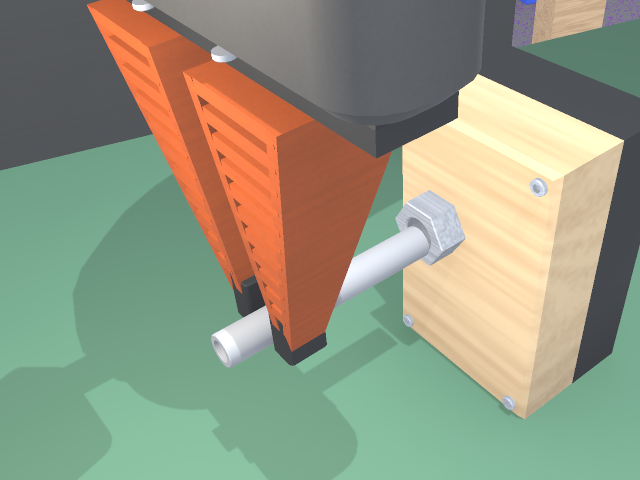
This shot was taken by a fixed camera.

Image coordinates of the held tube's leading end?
(417, 241)
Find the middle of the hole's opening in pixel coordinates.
(417, 234)
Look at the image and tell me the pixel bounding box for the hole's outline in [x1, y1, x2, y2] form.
[406, 218, 429, 250]
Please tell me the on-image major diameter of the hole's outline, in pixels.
35 px
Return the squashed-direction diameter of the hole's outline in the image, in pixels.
18 px
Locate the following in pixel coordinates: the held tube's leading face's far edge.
(410, 245)
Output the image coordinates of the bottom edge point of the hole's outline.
(426, 249)
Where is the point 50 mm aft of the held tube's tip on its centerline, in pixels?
(287, 314)
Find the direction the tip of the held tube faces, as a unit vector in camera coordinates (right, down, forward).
[0.80, -0.41, 0.44]
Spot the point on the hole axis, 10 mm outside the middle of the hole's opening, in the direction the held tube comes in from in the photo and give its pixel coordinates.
(393, 248)
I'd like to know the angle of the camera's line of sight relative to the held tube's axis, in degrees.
58 degrees
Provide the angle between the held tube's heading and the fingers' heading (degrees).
89 degrees
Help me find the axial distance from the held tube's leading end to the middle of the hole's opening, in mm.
2.1 mm
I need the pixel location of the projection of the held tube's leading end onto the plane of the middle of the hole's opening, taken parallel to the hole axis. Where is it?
(422, 238)
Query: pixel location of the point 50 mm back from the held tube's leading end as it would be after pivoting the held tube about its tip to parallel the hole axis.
(287, 315)
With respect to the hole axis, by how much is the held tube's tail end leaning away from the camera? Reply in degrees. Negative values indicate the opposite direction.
-1
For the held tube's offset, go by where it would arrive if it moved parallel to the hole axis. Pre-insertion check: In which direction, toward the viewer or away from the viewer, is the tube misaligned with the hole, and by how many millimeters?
Toward the viewer, 1.4 mm
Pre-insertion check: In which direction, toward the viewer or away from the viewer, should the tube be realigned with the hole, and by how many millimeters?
Away from the viewer, 1.4 mm
